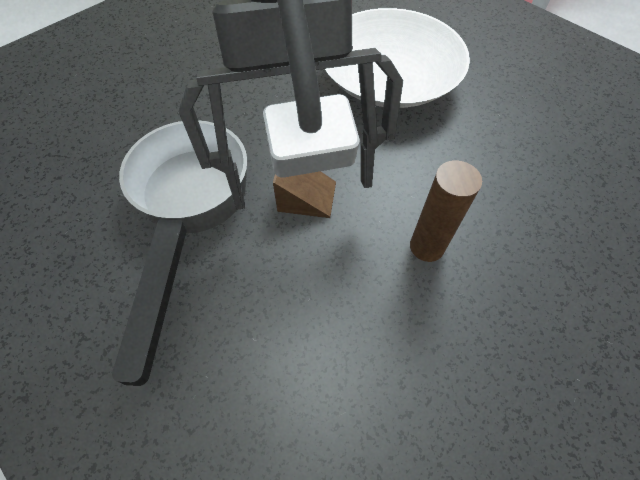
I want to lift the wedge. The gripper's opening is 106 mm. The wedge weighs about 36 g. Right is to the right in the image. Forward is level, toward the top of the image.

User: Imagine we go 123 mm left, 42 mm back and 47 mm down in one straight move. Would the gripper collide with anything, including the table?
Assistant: Yes
